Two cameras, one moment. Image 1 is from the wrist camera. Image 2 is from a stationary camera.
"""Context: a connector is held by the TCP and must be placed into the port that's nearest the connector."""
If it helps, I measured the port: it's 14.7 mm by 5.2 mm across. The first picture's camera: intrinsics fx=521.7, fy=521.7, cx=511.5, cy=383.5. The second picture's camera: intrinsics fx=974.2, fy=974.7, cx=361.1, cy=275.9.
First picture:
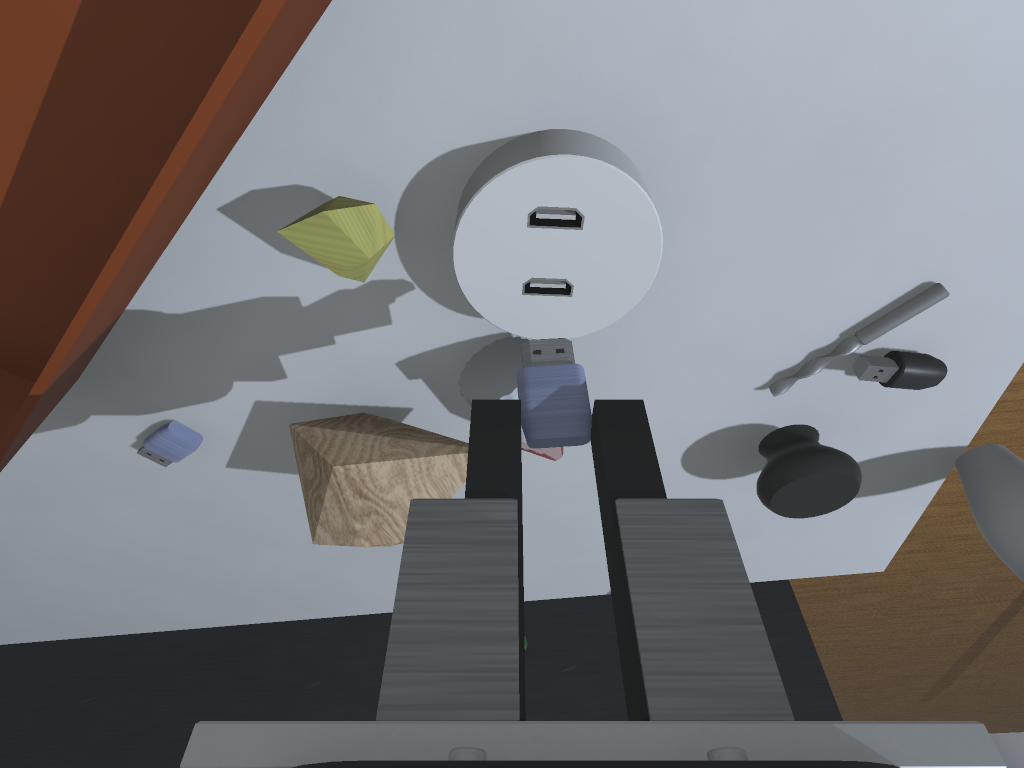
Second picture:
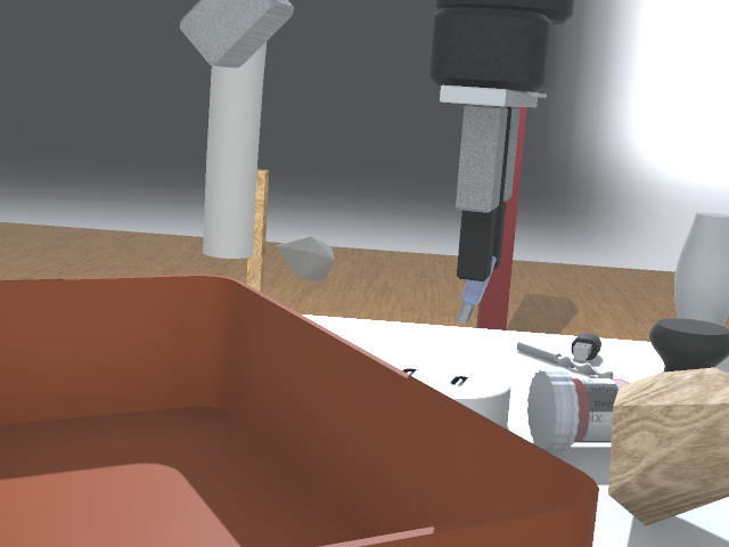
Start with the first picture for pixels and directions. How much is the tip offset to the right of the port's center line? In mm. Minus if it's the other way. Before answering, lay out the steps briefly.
Tip at (546, 342), port at (548, 287)
Gap along the axis ≈ 27.3 mm
Pushed straight in, it lands at (542, 286)
Its miss has a component of 5.6 px to the left
Scale that way ≈ 3.2 px/mm
Offset = 5.6 / 3.2 = 1.7 mm
Answer: -1.7

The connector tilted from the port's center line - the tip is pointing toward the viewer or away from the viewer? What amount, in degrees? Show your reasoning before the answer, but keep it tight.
If it were straight, the connector would be seen about 41° from end-on
It's seen about 58° from end-on
Its back end leans 58 - 41 = 17° away from the viewer, so its tip points toward the viewer
Answer: 17 degrees toward

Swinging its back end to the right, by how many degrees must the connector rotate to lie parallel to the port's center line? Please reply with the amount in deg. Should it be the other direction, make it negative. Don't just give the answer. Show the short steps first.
Tip at (546, 342)
20 mm back along its center line: (554, 407)
If it were straight, that would be at (550, 395)
The difference has a component of 3.4 px to the right
At about 3.96 px/mm, that's 3.4 / 3.96 = 0.9 mm
Its back end leans asin(0.9 / 20) = 3° that way, so its tip points to the left
Answer: -3

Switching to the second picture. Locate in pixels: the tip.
(462, 320)

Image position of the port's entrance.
(458, 380)

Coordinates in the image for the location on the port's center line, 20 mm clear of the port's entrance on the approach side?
(462, 335)

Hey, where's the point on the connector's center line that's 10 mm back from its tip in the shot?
(470, 298)

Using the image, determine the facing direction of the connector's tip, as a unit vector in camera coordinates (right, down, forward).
[-0.35, 0.92, 0.18]

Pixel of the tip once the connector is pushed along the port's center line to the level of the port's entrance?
(456, 381)

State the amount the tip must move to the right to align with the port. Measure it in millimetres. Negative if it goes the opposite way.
+0.7

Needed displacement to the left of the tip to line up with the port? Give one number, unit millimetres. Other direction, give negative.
-0.7
